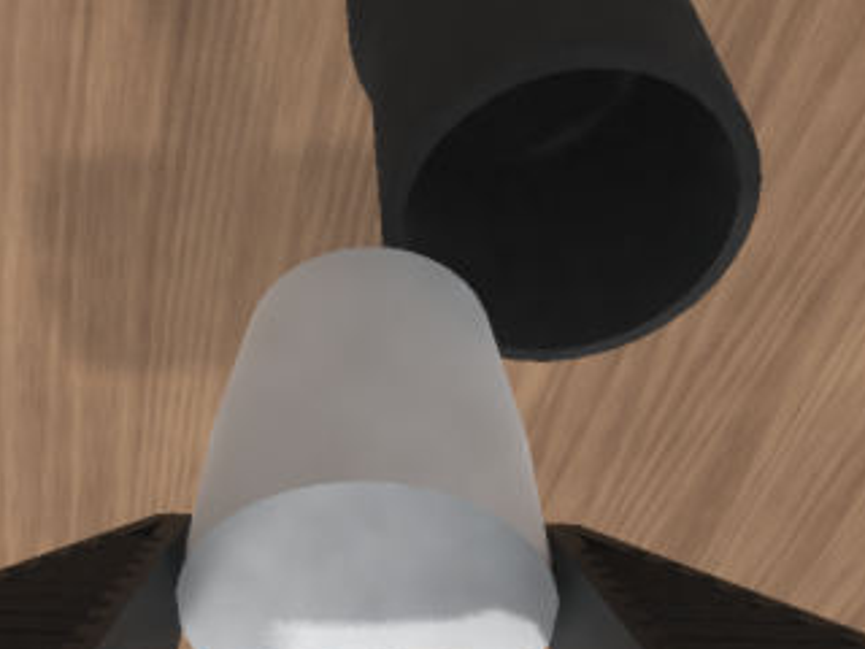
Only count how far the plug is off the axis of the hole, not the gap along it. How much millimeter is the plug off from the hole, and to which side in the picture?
19.2 mm to the left
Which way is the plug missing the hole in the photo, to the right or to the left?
It's missing it to the left.
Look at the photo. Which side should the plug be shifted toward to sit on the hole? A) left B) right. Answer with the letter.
B
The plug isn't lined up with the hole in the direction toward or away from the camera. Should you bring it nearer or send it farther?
Nearer
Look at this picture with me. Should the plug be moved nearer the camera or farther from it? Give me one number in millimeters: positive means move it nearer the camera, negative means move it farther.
+9.5 mm
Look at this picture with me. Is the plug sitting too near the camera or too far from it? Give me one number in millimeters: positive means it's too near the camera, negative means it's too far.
-9.5 mm
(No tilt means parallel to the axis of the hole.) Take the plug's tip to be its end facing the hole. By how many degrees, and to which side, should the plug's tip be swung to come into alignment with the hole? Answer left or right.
2 degrees, left
